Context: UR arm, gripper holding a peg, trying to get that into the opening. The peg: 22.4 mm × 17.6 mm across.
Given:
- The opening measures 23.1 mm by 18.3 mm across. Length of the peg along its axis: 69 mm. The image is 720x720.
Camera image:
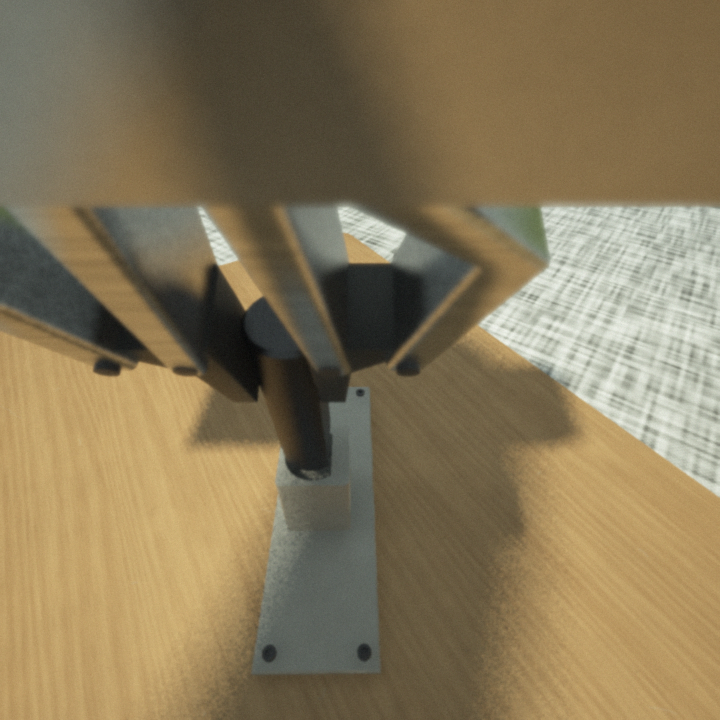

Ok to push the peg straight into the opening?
Not yet. Tilt the peg's top 11° further from the camera, pivoting on its tip. Then slide it straight in.
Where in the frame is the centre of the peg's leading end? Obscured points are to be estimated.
(312, 443)
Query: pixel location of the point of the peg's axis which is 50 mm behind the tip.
(296, 365)
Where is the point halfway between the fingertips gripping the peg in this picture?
(291, 370)
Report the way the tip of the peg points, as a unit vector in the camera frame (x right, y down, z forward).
[-0.01, 0.58, 0.81]
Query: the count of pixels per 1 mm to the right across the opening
2.6
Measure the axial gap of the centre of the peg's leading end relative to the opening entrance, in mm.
7 mm
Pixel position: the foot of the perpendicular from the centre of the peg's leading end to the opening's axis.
(313, 443)
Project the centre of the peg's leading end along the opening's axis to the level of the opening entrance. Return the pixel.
(314, 454)
